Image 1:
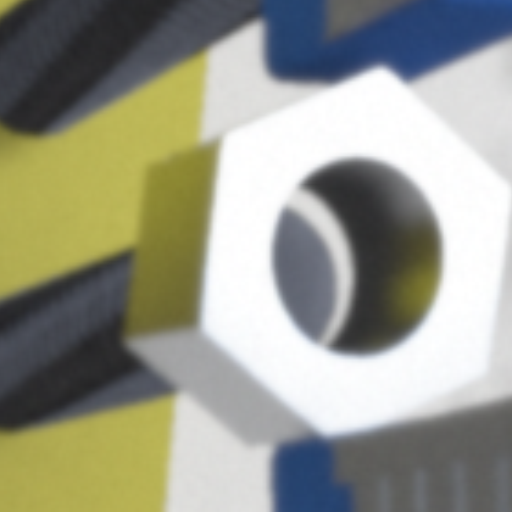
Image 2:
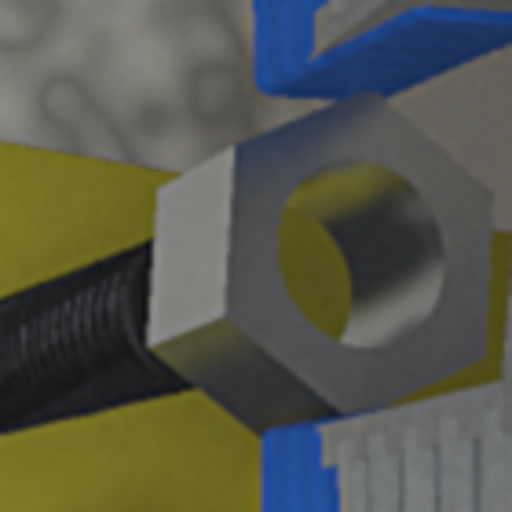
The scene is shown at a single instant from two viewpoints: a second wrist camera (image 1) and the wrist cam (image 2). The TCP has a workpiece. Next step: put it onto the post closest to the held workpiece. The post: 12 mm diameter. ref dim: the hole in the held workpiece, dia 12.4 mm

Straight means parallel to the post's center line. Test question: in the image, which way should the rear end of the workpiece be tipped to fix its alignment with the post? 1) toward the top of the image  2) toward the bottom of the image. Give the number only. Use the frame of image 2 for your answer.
2
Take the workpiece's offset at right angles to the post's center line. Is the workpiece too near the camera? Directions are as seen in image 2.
No
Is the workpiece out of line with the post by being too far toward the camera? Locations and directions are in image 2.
No
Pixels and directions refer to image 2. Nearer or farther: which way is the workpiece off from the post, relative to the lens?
Farther
